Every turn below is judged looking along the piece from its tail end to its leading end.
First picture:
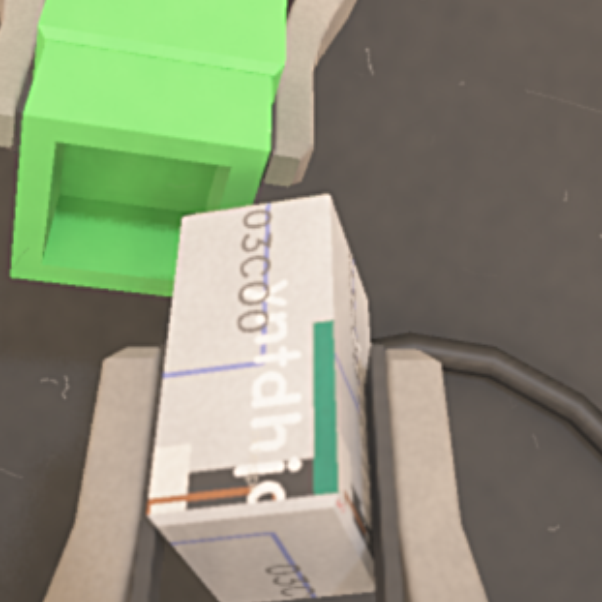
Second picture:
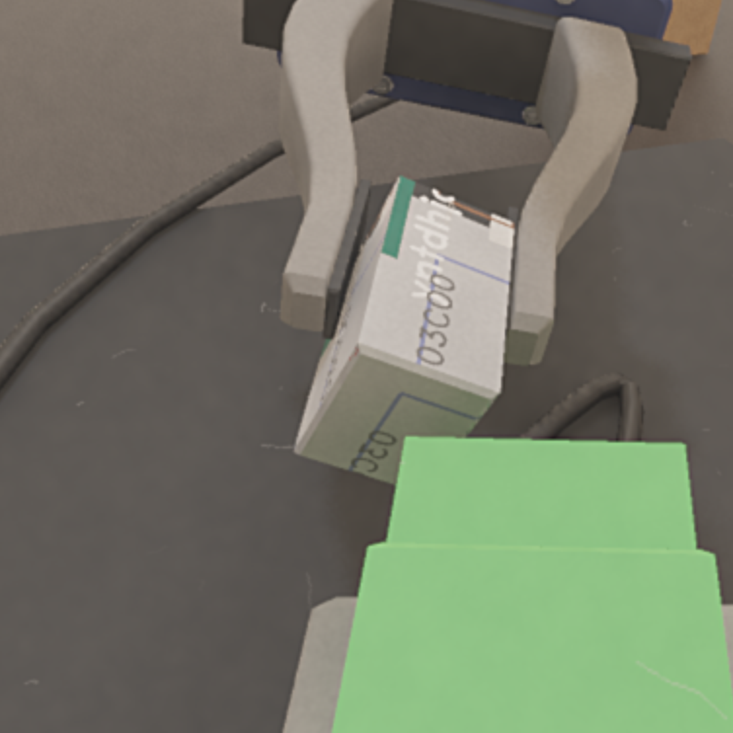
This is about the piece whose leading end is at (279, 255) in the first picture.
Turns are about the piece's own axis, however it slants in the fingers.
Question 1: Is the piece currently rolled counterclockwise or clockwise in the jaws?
counterclockwise
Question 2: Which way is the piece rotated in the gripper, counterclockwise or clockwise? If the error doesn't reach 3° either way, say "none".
counterclockwise
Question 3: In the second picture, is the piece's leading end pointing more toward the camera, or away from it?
toward
